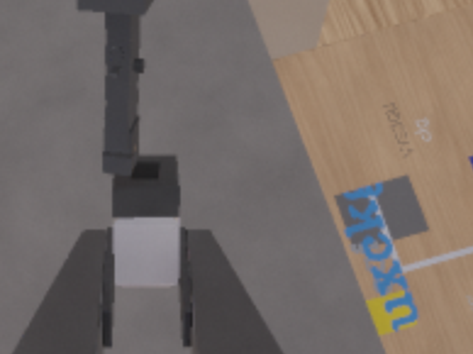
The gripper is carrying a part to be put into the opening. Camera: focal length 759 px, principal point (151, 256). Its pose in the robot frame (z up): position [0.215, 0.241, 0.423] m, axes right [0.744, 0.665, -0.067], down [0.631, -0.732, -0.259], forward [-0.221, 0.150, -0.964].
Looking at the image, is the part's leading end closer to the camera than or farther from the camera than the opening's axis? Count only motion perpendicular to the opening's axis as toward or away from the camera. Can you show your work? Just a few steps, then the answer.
Tip at (121, 165), opening at (145, 169)
Gap along the axis ≈ 4.9 mm
Pushed straight in, it lands at (121, 188)
Its miss has a component of 18.5 px closer to the camera
Scale that way ≈ 2.1 px/mm
Offset = 18.5 / 2.1 = 8.8 mm
Answer: Closer
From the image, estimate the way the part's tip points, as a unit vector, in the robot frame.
[0.39, -0.56, -0.73]
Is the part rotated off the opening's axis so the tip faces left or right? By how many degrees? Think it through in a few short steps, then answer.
Tip at (121, 165)
20 mm back along its center line: (122, 62)
If it were straight, that would be at (118, 61)
The difference has a component of 4.7 px right
At about 5.66 px/mm, that's 4.7 / 5.66 = 0.8 mm
Its back end leans asin(0.8 / 20) = 2° that way, so its tip points left
Answer: 2 deg left
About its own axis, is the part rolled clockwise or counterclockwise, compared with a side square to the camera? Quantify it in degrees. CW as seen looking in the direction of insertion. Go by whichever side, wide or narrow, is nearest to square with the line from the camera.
10 deg clockwise
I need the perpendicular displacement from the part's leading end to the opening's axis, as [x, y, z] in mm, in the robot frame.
[-1.1, 7.5, -6.6]
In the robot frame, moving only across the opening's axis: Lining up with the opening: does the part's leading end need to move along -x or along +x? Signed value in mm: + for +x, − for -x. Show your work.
Move right ≈ 4.9 mm, along [0.73, 0.68, -0.08]
Move farther from the camera ≈ 8.8 mm, along [-0.53, 0.48, -0.70]
x: 4.9 × 0.73 + 8.8 × -0.53 = -1.1 mm
Answer: -1.1
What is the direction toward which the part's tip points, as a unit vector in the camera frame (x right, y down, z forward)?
[-0.04, 0.85, 0.53]
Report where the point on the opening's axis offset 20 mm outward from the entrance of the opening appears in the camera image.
(145, 73)
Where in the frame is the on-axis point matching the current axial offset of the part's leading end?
(145, 147)
